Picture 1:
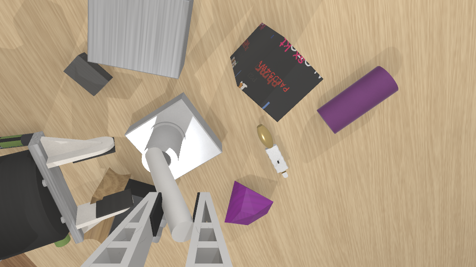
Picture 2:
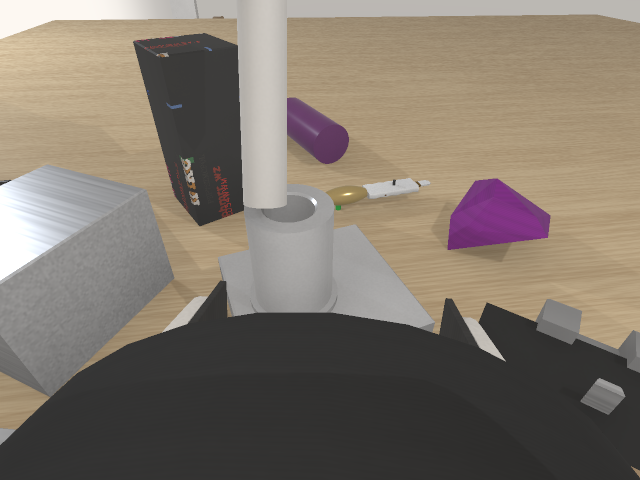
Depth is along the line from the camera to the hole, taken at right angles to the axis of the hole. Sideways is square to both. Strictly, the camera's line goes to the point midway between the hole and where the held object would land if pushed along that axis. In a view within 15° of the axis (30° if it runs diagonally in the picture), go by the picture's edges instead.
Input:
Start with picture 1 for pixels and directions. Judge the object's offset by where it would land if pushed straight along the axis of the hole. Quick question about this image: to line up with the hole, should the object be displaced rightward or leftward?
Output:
It should be displaced rightward.

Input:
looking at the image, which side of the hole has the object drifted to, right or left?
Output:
left

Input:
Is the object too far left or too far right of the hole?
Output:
left

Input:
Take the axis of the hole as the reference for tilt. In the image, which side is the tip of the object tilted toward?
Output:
Left

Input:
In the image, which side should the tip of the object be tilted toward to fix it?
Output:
Right

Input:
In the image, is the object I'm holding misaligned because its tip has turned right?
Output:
No

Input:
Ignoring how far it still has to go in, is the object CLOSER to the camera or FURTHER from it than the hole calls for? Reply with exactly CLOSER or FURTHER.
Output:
CLOSER

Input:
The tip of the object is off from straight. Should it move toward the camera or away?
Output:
toward

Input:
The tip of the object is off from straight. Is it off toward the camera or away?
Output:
away
